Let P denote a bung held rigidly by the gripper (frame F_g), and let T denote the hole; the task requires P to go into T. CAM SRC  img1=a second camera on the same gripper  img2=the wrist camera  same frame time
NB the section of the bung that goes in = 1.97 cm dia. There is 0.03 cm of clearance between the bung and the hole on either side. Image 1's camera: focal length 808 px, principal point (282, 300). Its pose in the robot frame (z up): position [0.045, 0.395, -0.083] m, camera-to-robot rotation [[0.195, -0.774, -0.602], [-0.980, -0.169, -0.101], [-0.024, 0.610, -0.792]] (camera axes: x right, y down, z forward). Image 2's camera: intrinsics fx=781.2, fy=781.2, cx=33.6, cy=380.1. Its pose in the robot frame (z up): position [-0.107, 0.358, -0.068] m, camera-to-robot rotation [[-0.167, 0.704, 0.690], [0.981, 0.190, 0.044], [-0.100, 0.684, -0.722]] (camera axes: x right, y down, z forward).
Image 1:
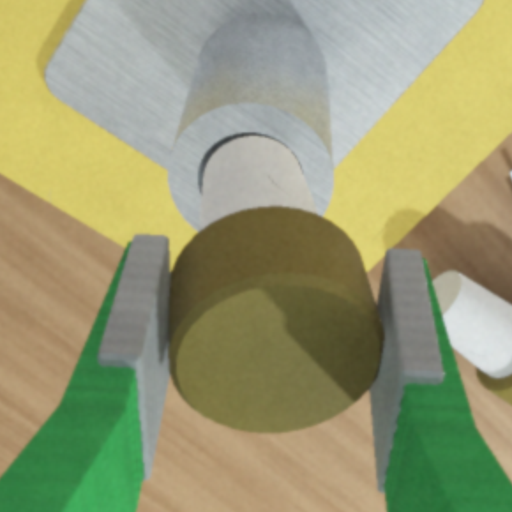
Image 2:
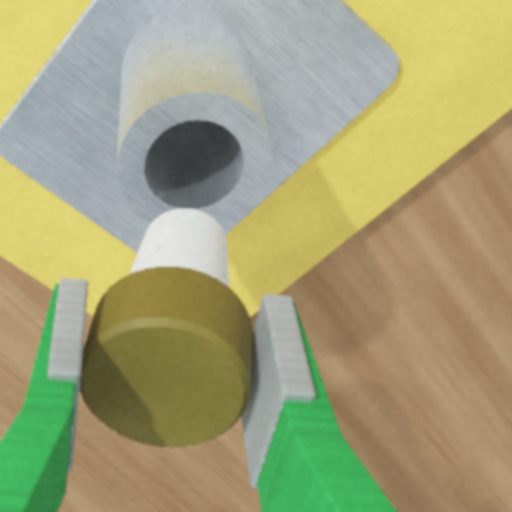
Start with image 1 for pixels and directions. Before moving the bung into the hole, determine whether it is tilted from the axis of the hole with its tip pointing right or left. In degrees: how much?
Left, 7.4°
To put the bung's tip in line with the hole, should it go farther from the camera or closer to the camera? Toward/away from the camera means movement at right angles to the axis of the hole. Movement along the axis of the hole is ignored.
Farther
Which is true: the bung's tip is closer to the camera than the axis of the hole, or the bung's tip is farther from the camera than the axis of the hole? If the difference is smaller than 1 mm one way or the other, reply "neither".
Closer
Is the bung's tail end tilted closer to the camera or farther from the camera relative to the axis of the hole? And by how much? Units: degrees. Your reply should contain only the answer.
Farther, 1.1°
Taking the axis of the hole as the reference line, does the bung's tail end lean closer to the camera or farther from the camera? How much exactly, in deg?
Farther, 1.1°
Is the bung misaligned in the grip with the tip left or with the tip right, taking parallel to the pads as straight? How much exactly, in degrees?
Left, 7.4°
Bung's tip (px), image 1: (252, 180)
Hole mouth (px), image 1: (250, 181)
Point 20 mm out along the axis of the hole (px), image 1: (244, 239)
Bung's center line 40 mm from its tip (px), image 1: (275, 340)
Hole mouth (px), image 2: (193, 166)
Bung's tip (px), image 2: (184, 245)
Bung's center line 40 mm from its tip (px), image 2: (164, 372)
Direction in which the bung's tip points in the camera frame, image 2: [0.23, -0.65, 0.73]
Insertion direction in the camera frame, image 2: [0.10, -0.68, 0.72]
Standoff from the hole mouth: 15.8 mm
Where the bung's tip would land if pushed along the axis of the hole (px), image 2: (182, 204)
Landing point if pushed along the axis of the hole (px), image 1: (257, 137)
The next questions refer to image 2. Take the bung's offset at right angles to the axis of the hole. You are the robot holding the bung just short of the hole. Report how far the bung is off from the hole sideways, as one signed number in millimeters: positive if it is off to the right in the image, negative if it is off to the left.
-3.0 mm
